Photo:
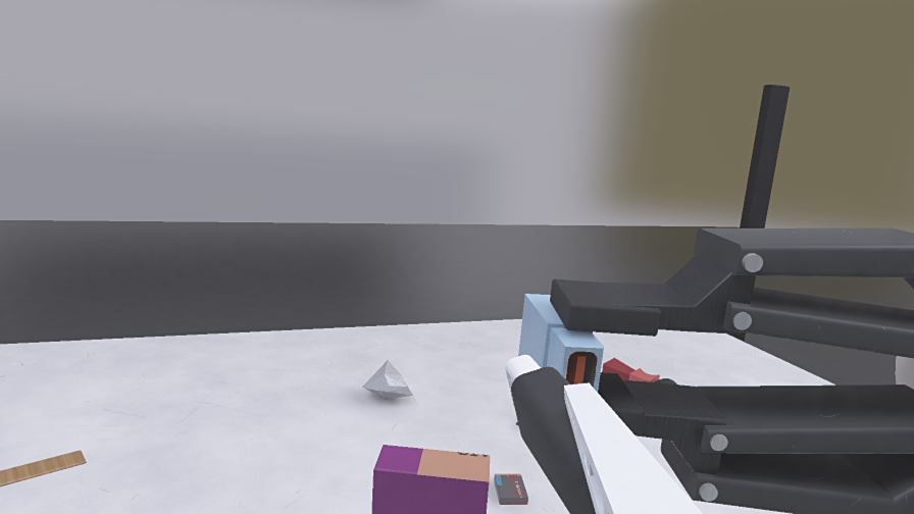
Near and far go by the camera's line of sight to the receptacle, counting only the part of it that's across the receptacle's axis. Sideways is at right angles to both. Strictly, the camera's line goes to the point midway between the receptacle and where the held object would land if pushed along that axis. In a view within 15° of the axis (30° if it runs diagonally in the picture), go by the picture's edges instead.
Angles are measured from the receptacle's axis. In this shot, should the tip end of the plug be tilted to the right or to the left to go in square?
It should be tilted to the right.
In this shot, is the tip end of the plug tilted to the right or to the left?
It's tilted to the left.
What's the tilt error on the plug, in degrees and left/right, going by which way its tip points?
5.8° left
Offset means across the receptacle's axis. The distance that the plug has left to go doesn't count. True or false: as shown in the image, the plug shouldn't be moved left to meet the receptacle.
True
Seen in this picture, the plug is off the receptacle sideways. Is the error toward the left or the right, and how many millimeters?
Toward the left, 12.5 mm
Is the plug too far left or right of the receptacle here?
left
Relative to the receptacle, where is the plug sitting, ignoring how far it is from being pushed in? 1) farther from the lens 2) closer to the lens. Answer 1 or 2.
2
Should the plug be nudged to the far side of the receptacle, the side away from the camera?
Yes
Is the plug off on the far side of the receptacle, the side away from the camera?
No
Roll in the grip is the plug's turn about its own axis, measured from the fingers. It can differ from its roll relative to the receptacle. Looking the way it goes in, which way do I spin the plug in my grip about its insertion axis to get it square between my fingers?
Clockwise
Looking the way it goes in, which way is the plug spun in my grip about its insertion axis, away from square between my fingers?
Counterclockwise
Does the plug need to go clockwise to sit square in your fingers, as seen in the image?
Yes
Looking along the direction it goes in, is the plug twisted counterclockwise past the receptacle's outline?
Yes.
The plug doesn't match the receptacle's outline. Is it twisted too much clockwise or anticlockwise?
anticlockwise
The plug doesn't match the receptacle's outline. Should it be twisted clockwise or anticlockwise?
clockwise
